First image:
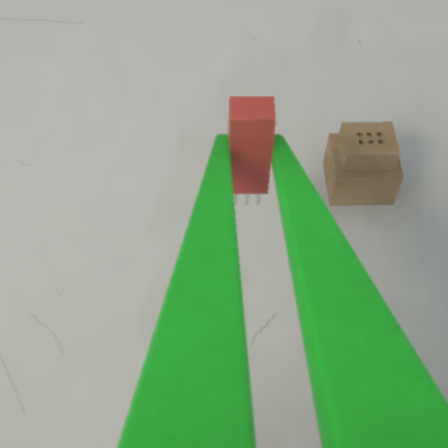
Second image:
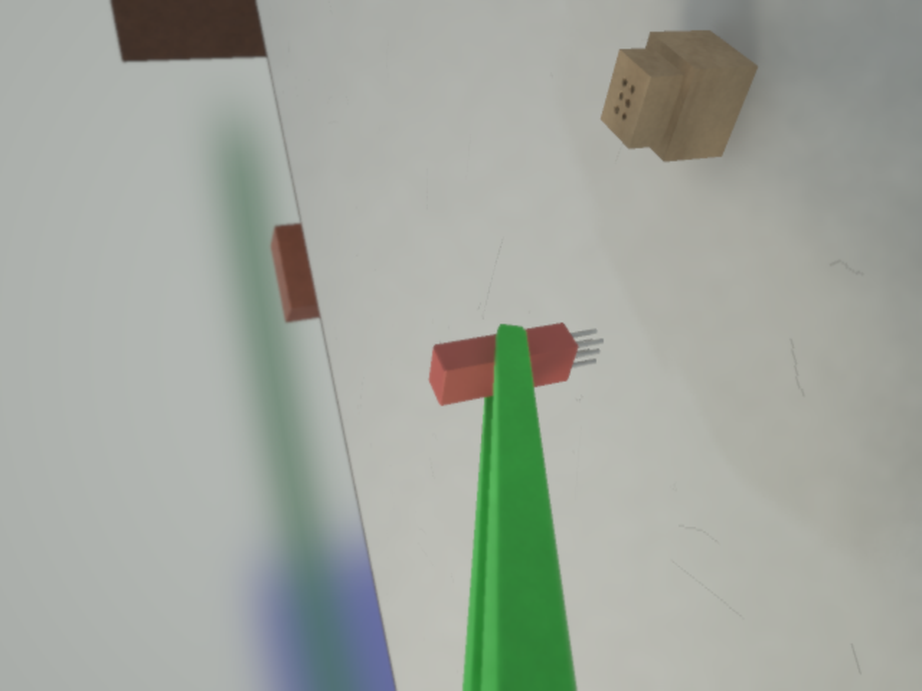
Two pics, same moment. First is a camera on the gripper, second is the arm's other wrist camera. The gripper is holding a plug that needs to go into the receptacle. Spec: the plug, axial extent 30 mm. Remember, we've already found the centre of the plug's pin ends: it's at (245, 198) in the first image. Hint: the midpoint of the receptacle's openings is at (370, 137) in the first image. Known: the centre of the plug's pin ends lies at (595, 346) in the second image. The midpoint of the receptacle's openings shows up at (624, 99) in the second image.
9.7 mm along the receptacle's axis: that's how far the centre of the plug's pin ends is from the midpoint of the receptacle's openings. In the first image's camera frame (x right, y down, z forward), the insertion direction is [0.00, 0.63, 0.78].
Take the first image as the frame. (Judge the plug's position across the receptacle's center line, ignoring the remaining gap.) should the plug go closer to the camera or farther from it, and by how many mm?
farther from the camera, 33.3 mm

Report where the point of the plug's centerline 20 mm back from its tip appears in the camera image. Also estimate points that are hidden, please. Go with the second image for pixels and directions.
(492, 365)

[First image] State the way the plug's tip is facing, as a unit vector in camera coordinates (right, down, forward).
[0.01, 0.63, 0.77]

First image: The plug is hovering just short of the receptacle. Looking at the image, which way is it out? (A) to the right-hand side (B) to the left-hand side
B

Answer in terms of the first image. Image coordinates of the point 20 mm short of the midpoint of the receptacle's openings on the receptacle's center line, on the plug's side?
(386, 82)

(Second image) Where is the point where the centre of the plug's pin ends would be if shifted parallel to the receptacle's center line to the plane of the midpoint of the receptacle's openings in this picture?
(641, 337)

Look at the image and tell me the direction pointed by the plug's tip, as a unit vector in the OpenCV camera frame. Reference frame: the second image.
[0.93, -0.16, 0.32]

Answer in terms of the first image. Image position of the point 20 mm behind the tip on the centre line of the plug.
(249, 140)

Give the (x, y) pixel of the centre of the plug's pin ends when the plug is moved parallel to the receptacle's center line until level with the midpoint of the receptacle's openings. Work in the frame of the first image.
(243, 222)

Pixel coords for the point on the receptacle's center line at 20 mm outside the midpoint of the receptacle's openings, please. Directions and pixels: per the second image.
(520, 105)

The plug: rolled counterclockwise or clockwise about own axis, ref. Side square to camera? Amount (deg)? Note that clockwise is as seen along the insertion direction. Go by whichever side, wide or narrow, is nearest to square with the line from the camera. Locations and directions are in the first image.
6° counterclockwise

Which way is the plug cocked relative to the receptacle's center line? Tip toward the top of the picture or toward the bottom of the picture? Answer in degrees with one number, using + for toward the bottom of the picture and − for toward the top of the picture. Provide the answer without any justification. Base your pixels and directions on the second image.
0

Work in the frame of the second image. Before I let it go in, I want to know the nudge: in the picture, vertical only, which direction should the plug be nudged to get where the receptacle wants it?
Up
